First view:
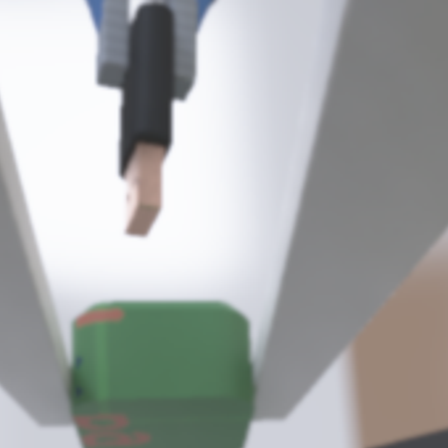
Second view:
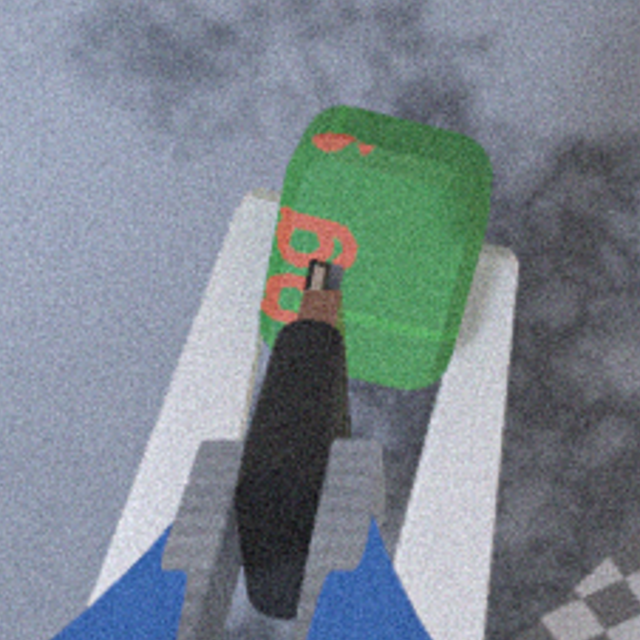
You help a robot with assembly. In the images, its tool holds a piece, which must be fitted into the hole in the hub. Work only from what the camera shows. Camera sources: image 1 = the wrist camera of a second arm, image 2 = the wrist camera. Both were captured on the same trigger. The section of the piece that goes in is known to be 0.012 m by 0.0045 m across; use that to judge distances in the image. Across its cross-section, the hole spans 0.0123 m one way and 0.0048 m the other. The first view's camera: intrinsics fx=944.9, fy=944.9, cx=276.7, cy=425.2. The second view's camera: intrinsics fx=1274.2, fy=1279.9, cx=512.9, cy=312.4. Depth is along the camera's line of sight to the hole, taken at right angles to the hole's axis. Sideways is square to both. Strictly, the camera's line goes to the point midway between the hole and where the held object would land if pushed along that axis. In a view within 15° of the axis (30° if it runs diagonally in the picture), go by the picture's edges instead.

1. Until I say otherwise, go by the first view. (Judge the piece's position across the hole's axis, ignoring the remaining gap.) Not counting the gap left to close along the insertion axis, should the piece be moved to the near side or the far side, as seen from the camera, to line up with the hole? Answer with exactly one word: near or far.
near

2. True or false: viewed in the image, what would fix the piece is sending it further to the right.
False

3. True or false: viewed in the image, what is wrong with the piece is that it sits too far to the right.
True

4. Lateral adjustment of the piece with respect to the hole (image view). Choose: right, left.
Left

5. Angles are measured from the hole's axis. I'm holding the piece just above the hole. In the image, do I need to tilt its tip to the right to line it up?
Yes

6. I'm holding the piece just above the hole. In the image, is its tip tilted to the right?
No

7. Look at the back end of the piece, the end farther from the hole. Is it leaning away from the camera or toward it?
Toward it

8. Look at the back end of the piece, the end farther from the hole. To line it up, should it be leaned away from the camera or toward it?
Away
